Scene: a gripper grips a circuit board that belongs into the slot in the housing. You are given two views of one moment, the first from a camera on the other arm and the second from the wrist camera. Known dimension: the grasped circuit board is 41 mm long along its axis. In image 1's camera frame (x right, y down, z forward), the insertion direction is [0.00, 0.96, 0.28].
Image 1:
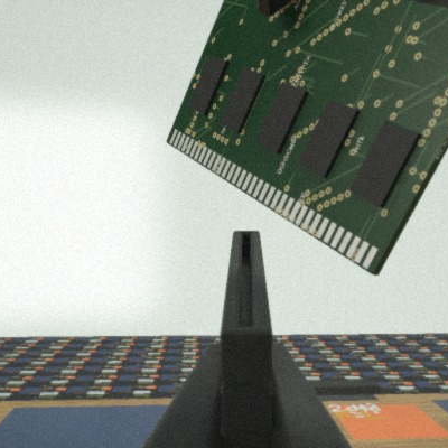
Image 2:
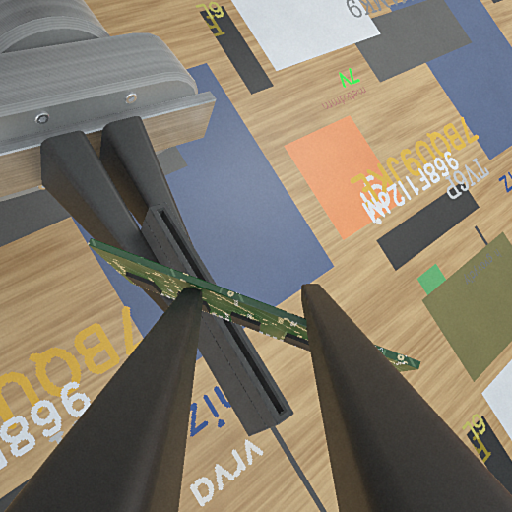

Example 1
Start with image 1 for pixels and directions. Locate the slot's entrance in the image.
[246, 264]
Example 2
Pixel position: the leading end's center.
[250, 195]
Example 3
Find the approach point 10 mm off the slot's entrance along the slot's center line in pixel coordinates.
[246, 211]
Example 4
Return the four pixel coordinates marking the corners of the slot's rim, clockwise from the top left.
[242, 233], [250, 233], [253, 322], [239, 322]
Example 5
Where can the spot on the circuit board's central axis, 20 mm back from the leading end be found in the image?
[293, 101]
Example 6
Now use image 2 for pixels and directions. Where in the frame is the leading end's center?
[249, 325]
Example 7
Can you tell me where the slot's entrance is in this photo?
[218, 305]
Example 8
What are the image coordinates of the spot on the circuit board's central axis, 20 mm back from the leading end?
[248, 315]
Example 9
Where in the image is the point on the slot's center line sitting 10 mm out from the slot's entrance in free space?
[228, 293]
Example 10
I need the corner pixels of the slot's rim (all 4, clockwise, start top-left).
[160, 213], [165, 211], [282, 406], [277, 409]
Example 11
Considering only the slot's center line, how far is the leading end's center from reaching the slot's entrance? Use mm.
12 mm
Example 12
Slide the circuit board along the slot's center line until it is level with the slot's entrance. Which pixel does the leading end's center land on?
[235, 338]
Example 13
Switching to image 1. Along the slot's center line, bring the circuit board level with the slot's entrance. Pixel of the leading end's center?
[250, 252]
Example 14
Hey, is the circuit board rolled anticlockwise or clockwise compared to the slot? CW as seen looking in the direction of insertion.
anticlockwise
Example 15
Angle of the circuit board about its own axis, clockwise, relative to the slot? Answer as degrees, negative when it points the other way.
-38
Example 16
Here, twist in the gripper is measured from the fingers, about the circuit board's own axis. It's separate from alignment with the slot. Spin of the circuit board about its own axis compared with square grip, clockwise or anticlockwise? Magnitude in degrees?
clockwise, 22°
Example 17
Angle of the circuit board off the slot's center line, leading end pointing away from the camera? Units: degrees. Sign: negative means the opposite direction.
1
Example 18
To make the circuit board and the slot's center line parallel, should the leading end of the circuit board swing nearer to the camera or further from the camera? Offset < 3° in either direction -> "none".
none
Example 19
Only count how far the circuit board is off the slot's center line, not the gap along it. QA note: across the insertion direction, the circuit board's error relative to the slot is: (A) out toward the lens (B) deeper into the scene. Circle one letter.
B
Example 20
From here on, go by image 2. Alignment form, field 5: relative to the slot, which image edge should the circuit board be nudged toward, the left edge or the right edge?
Left edge
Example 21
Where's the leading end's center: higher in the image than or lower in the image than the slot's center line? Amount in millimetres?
lower, 10 mm
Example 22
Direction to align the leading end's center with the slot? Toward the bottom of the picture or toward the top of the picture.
up
